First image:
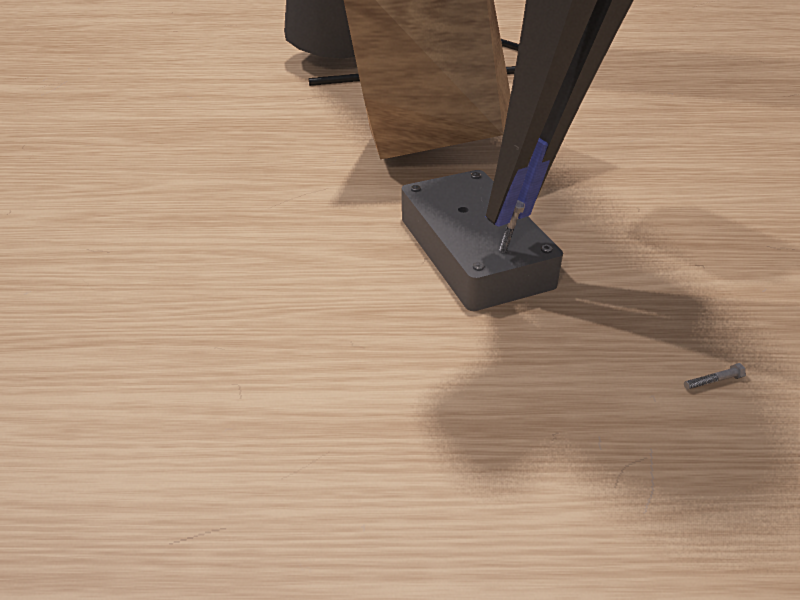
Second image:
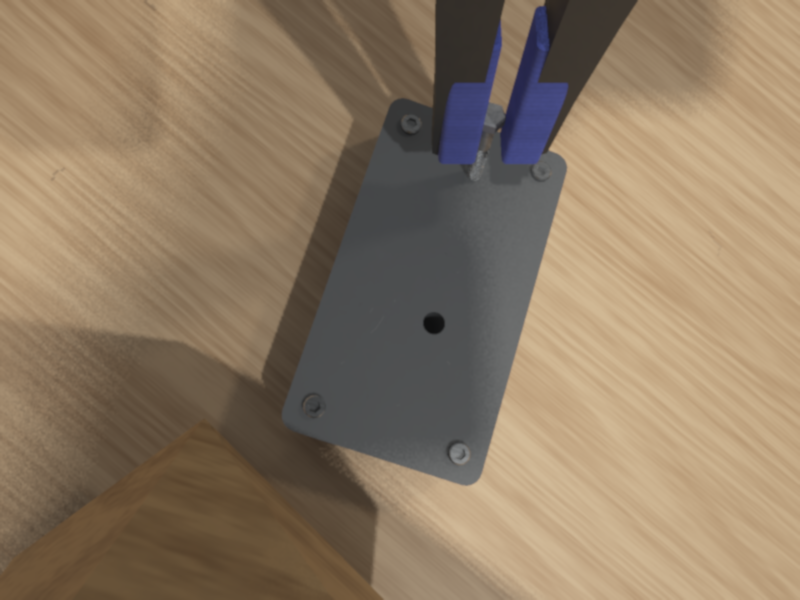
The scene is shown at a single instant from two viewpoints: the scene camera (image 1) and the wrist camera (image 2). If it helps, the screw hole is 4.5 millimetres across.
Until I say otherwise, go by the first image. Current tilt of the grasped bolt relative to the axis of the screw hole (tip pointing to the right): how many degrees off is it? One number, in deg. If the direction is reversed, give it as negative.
-10
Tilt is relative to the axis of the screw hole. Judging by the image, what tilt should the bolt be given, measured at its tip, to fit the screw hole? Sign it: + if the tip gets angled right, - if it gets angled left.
10°
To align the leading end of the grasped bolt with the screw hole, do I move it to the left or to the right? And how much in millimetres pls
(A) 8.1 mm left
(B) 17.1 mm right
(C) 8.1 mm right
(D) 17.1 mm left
D
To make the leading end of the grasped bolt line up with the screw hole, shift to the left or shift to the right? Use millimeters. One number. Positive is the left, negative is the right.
17.1
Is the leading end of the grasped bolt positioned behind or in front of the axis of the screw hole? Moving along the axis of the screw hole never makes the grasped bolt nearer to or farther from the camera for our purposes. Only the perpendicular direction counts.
In front
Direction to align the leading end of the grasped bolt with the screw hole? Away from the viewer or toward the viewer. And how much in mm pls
Away, 27.5 mm
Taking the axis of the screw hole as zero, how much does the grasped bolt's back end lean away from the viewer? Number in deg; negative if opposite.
-1
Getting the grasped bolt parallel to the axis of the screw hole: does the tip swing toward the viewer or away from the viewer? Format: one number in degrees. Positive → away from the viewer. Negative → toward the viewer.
-1
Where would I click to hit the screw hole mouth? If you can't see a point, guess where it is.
(463, 209)
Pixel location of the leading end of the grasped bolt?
(503, 250)
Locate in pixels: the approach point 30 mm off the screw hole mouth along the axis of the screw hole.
(467, 143)
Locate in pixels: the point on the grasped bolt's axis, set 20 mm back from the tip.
(517, 207)
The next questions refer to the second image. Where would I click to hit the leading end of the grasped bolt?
(474, 174)
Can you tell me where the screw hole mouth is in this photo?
(434, 323)
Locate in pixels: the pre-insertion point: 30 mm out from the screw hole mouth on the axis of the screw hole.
(470, 298)
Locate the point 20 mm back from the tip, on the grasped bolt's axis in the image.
(490, 119)
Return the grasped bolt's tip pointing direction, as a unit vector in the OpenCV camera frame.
[-0.03, 0.29, 0.96]
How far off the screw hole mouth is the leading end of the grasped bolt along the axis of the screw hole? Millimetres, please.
0.3 mm
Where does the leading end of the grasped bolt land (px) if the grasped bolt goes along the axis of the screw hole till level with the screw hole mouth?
(473, 175)
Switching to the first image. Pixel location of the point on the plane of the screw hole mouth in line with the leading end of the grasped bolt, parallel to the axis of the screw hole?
(503, 251)
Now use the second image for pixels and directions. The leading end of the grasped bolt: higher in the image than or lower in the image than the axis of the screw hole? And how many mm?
Higher, 31.2 mm
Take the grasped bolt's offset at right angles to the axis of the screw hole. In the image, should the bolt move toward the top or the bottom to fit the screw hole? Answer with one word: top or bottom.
bottom
